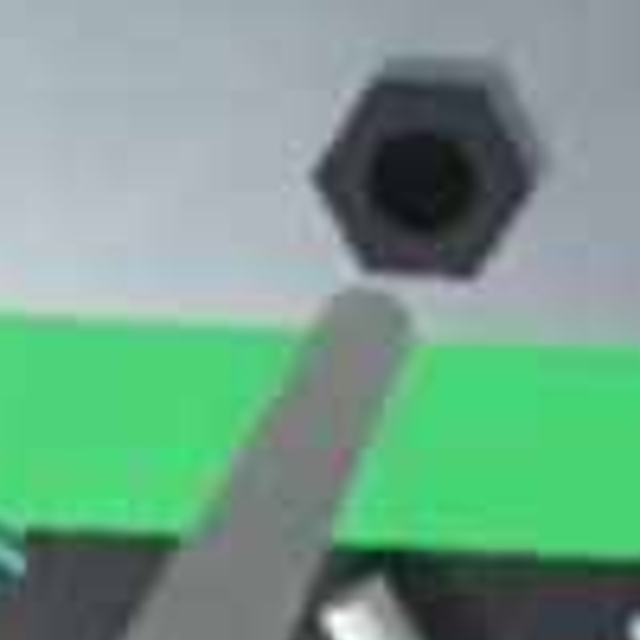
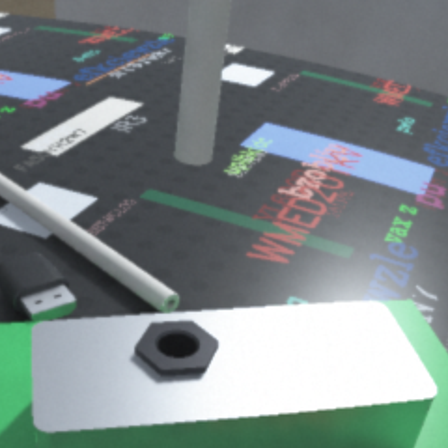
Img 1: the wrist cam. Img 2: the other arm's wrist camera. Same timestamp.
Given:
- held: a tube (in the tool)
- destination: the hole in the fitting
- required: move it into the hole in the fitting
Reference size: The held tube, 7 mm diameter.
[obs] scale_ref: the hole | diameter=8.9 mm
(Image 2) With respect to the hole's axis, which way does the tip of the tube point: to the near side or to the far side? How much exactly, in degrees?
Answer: 1 degree to the far side
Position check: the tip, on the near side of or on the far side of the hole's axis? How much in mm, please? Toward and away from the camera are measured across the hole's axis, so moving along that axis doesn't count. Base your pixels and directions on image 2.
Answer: 0.6 mm to the far side
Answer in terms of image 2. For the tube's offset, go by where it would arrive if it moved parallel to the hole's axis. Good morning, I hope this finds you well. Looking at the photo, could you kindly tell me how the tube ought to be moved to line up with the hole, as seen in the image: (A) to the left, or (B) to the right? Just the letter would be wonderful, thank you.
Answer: A
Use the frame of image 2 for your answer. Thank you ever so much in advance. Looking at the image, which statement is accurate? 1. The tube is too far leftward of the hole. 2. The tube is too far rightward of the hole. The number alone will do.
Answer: 2
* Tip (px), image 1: (363, 334)
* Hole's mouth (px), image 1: (422, 184)
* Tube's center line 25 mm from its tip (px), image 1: (309, 442)
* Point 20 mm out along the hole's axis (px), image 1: (403, 241)
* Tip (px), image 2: (193, 156)
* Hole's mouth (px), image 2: (177, 343)
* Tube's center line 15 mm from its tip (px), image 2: (201, 81)
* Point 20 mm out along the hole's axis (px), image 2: (182, 267)
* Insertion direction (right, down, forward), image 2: [-0.04, 0.77, 0.64]
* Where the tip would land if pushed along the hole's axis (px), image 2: (180, 341)
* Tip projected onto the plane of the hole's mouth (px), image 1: (413, 189)
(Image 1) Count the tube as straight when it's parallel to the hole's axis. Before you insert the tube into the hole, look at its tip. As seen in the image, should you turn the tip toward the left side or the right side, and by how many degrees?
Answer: The left side, 2 degrees
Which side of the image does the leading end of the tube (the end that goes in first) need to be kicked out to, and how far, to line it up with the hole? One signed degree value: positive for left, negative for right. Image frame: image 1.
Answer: 2°
